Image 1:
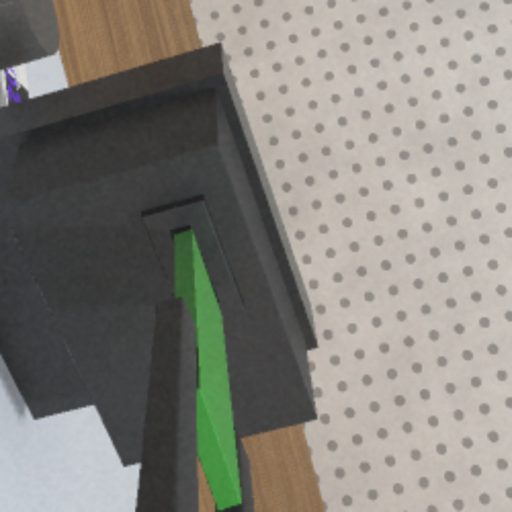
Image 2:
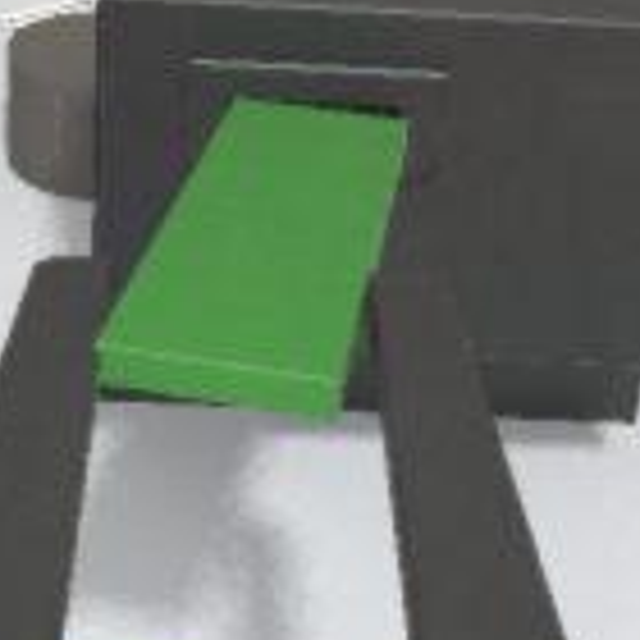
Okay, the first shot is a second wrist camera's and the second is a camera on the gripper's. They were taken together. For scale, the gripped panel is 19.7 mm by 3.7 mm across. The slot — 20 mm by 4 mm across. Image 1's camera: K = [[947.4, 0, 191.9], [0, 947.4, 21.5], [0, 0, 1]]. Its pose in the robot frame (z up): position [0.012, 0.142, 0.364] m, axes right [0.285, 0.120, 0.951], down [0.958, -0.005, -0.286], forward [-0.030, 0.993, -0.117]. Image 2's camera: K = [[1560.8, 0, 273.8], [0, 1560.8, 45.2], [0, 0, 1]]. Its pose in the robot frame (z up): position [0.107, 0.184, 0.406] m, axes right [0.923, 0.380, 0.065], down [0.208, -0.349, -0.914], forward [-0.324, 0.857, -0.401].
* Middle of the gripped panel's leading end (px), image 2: (320,123)
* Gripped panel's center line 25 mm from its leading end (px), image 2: (283,213)
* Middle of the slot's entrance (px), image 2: (314,120)
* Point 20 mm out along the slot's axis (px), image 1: (195,333)
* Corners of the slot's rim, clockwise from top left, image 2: (228,99), (403,108), (399,140), (226,131)
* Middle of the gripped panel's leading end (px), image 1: (198,274)
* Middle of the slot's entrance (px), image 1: (194,267)
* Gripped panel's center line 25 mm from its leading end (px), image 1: (202,336)
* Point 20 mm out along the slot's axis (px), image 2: (322,206)
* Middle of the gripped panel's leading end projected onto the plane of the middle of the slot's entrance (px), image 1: (198,268)

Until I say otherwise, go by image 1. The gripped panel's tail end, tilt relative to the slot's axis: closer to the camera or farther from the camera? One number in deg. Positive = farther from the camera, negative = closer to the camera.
-12

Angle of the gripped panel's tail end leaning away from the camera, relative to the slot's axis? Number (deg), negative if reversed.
-12
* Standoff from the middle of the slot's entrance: 2.2 mm

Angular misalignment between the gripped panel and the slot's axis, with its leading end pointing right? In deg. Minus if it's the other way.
-1
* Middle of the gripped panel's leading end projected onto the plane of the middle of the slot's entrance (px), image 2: (319,115)
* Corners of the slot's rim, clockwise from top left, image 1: (170,231), (188,225), (218,301), (200,306)

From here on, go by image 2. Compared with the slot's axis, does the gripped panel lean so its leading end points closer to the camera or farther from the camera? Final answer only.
Farther

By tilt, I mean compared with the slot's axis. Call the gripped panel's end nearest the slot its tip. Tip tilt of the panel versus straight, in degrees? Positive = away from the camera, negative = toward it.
+7°
